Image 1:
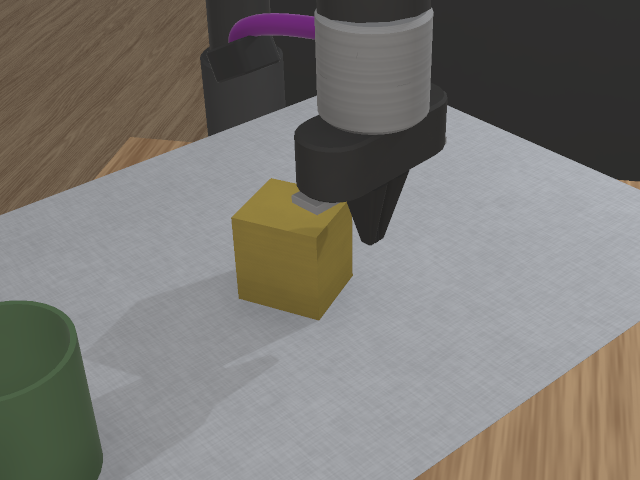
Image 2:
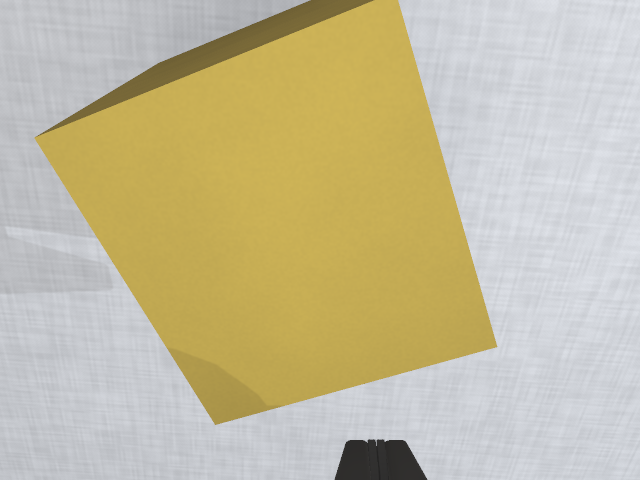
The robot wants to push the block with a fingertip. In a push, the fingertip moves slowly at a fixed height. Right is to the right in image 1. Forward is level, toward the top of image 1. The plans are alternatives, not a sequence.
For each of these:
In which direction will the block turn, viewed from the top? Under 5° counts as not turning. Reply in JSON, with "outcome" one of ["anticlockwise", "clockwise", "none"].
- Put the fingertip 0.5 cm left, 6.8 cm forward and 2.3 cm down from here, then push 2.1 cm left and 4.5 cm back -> {"outcome": "clockwise"}
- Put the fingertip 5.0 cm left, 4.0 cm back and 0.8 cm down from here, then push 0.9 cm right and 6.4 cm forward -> {"outcome": "anticlockwise"}
